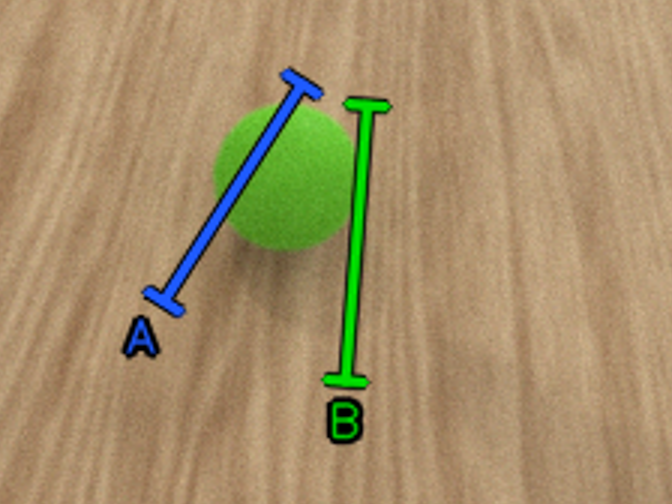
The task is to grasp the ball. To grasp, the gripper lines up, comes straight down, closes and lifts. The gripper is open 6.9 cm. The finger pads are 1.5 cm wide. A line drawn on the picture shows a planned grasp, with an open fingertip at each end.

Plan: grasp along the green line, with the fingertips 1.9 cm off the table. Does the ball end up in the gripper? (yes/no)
no
